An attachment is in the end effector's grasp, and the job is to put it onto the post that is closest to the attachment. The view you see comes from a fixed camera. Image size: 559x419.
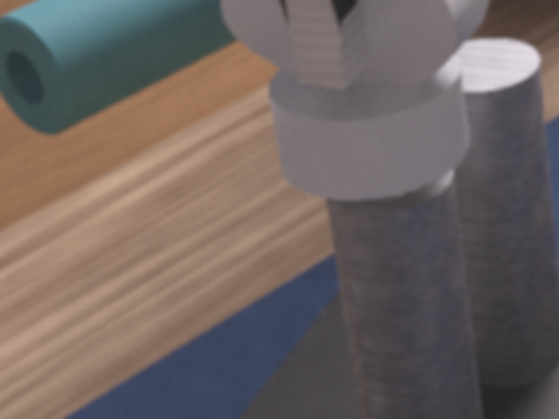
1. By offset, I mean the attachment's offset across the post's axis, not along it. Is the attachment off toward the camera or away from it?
toward
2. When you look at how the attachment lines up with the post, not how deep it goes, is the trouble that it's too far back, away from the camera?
No
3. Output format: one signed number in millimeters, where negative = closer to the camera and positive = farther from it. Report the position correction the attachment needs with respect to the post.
2.8
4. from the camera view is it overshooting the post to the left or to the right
to the left
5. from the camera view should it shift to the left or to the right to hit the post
to the right
